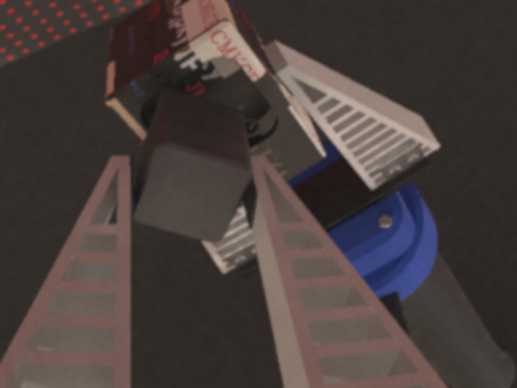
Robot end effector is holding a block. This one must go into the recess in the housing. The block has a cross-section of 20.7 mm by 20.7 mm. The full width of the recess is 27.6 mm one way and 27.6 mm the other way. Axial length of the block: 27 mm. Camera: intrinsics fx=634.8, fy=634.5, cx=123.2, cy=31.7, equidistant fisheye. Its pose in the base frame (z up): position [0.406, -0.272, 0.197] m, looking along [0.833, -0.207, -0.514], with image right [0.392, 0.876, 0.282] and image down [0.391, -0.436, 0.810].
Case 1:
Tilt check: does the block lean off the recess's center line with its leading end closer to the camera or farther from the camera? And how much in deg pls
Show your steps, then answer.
If it were straight, the block would be seen about 34° from end-on
It's seen about 28° from end-on
Its rear end leans 34 - 28 = 6° closer to the camera, so its leading end points farther from the camera
Answer: farther, 6°
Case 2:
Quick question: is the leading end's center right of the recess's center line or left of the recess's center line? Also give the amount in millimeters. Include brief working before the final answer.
Leading end at x=191, y=134, recess at x=210, y=118
Gap along the axis ≈ 1.8 mm
Pushed straight in, it lands at x=190, y=130
Its miss has a component of 21.8 px left
Scale that way ≈ 4.11 px/mm
Offset = 21.8 / 4.11 = 5.3 mm
Answer: left, 5.3 mm
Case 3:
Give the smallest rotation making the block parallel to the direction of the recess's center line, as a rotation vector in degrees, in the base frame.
[-1, 8, -1]
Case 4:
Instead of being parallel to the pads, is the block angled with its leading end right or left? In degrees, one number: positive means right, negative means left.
5
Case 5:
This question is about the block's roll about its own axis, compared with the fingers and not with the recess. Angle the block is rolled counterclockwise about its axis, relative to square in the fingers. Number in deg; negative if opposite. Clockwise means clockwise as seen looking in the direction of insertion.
-16
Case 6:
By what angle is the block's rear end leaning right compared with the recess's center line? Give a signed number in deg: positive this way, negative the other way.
-4
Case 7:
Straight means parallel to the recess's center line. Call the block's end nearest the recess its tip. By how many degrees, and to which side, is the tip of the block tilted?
4° to the right
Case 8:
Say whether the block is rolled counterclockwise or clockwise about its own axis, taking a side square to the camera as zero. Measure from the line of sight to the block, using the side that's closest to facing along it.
clockwise
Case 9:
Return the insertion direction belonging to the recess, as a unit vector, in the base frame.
[0.60, 0.00, -0.80]
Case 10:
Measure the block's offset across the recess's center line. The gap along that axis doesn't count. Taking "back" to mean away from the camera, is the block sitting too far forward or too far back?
too far back
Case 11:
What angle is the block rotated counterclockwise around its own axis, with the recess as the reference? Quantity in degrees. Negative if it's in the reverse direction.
36
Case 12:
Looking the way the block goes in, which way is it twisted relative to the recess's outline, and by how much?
Counterclockwise, 36°
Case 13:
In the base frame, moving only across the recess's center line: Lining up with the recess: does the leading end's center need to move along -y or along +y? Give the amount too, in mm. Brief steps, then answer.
Move right ≈ 5.3 mm, along [0.23, 0.96, 0.17]
Move farther from the camera ≈ -2.3 mm, along [0.77, -0.29, 0.57]
y: 5.3 × 0.96 + -2.3 × -0.29 = 5.8 mm
Answer: +y, 5.8 mm
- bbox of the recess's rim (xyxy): [130, 47, 286, 181]
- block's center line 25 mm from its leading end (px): x=191, y=190
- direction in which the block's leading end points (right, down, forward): [0.09, -0.32, 0.94]
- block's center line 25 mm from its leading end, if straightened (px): x=200, y=200
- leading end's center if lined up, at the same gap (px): x=211, y=123
